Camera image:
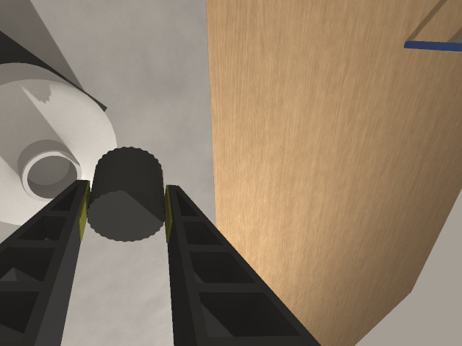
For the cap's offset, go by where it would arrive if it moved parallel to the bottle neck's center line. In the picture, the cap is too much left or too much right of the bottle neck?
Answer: Too much right

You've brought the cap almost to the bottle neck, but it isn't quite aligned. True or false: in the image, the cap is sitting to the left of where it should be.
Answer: False

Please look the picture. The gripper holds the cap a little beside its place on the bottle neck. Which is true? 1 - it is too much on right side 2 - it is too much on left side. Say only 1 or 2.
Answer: 1

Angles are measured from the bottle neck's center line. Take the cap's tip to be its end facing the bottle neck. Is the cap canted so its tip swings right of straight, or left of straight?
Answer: Right

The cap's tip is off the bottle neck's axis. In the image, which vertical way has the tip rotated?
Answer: Up
